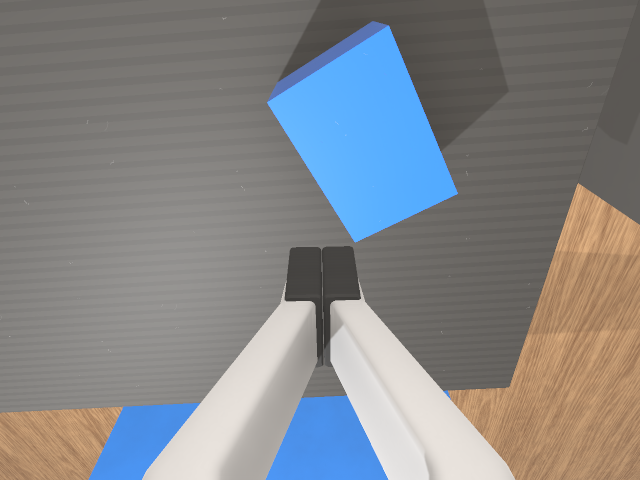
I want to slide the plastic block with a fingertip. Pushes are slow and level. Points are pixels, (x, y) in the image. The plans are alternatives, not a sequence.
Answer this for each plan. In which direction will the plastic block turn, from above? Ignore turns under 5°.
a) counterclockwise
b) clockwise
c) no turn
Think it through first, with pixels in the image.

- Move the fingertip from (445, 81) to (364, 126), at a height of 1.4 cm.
Center of mass: (363, 135)
The line of the push goes through the center of mass.
That leaves almost no lever to turn it.
Answer: c

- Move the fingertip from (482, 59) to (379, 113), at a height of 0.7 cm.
Center of mass: (363, 135)
Looking along the push, its line passes 0.1 cm right of the center of mass.
That leaves almost no lever to turn it.
Answer: c

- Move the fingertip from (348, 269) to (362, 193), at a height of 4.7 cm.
Center of mass: (363, 135)
Looking along the push, its line passes 0.1 cm right of the center of mass.
That leaves almost no lever to turn it.
Answer: c
